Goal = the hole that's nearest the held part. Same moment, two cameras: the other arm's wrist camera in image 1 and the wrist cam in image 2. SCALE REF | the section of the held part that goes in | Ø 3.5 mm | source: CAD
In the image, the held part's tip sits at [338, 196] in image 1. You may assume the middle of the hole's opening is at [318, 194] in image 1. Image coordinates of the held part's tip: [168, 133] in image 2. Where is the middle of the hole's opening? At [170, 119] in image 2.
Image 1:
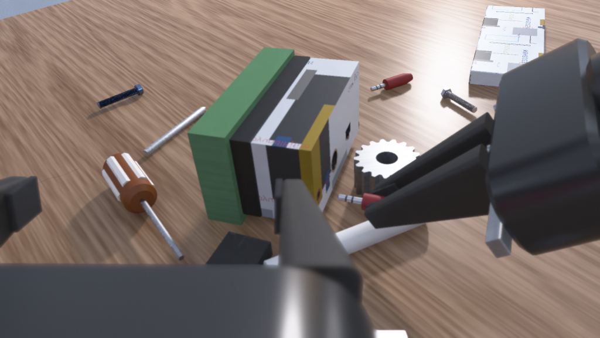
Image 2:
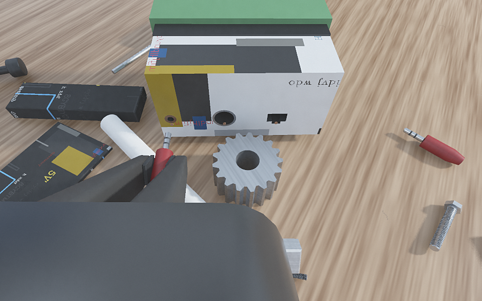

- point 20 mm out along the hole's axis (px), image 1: [354, 200]
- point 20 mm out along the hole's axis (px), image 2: [166, 145]
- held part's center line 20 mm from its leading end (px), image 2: [163, 162]
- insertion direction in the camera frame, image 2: [-0.04, -0.82, 0.58]
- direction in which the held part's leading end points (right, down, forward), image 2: [-0.01, -0.82, 0.58]
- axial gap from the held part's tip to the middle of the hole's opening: 1.13 cm
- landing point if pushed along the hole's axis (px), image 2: [170, 118]
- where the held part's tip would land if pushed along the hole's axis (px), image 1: [318, 193]
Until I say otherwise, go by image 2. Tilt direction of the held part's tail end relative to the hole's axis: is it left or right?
left
